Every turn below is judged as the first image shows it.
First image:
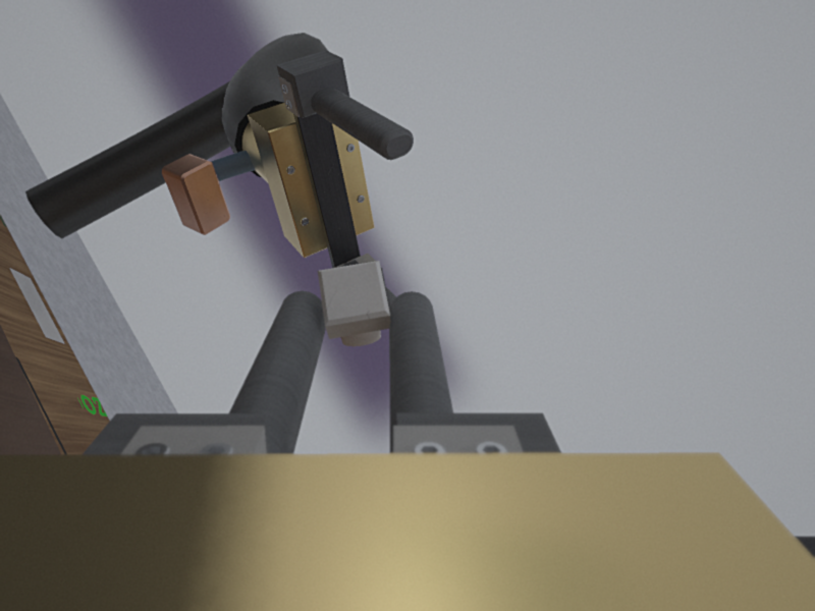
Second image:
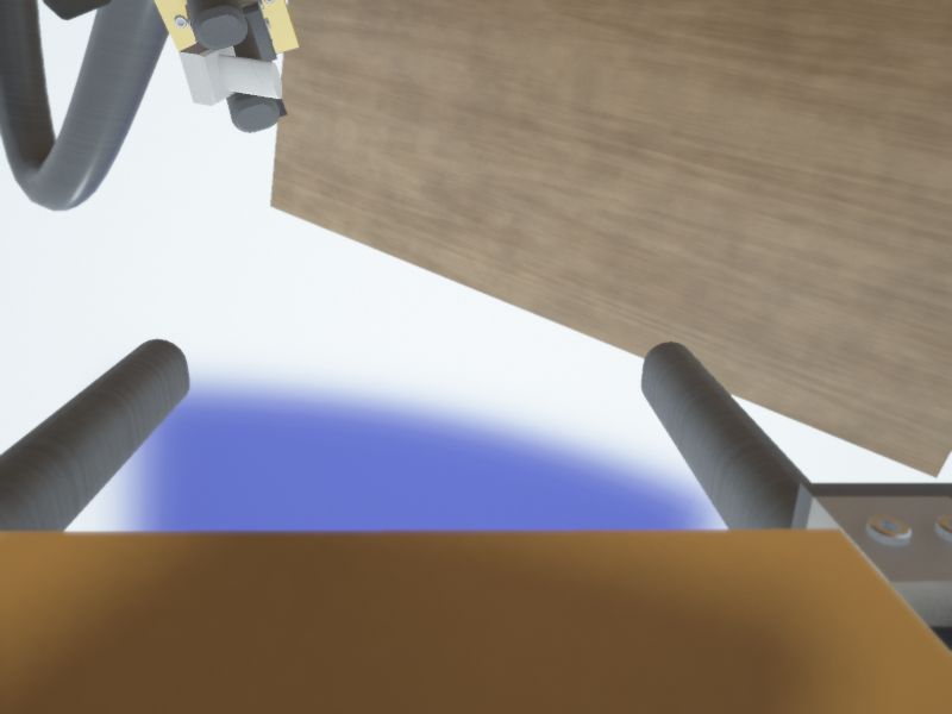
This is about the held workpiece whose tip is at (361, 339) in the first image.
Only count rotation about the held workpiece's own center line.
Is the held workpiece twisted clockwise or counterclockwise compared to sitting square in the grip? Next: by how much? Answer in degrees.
counterclockwise, 10.2 degrees
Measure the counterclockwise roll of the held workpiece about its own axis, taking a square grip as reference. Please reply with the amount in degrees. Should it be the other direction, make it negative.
+10.2
